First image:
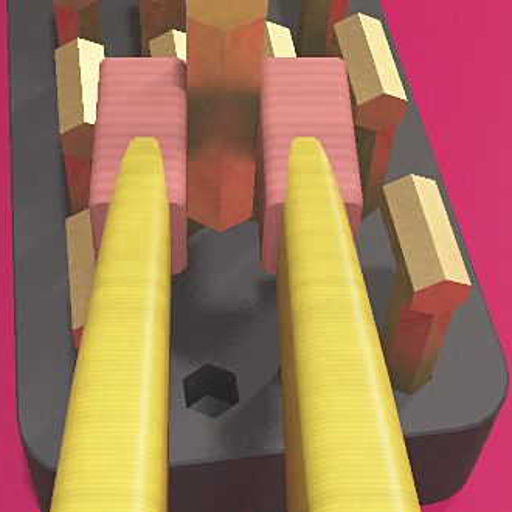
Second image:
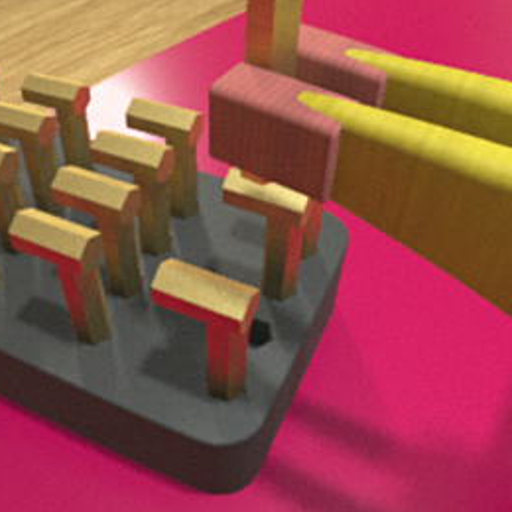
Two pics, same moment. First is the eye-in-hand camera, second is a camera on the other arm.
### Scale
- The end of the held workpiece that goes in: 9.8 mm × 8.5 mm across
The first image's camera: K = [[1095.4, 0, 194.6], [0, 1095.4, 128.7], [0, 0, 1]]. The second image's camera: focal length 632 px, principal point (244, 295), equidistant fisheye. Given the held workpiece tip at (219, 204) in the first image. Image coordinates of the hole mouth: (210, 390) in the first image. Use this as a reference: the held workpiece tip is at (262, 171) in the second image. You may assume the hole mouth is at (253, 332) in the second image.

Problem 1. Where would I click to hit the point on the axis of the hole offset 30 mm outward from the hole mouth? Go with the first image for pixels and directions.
(213, 294)
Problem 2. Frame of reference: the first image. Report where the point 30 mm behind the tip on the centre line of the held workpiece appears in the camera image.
(223, 45)
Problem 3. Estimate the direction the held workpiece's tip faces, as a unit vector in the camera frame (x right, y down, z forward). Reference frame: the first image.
[0.00, 0.65, 0.76]
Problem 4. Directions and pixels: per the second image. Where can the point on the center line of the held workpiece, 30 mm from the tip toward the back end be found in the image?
(271, 31)
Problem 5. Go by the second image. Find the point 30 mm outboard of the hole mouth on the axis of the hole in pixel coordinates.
(259, 249)
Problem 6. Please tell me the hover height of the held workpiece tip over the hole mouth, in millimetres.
50 mm
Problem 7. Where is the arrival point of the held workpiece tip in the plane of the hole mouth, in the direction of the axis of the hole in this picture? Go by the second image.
(251, 329)
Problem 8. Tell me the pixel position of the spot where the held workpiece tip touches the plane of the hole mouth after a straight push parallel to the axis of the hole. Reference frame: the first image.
(214, 384)
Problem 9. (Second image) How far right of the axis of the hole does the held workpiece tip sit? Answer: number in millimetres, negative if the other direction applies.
-1
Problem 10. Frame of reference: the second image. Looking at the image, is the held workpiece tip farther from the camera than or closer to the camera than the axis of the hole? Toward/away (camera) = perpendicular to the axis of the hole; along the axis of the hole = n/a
Farther
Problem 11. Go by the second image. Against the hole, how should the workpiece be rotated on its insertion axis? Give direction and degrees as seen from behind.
Anticlockwise 7°
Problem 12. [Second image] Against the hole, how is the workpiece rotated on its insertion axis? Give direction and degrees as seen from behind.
Clockwise 7°
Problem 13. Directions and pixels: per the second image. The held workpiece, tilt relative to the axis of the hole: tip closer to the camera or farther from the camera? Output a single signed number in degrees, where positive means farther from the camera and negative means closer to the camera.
0
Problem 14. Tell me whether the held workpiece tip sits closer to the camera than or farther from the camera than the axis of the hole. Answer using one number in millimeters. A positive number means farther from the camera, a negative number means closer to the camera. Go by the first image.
1
